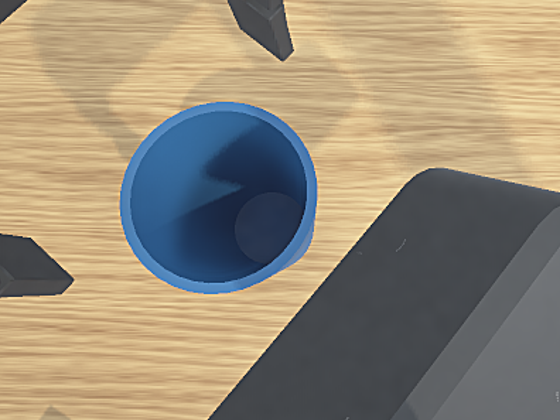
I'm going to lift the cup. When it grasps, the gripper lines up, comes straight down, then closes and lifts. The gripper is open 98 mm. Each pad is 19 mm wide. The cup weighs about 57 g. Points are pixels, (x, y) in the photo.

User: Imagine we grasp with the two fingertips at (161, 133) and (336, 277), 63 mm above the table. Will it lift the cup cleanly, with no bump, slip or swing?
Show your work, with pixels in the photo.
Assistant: Way in: clear.
The fingers overlap it by 34 mm from their tips.
Width at the pads: 63 mm
Once gripped, the pads press on it about 5° from head-on.
Weight: about 57 g
Center of mass: (253, 215), 3 mm horizontally from the middle of where it's gripped
The pads can hold that.
Answer: Yes
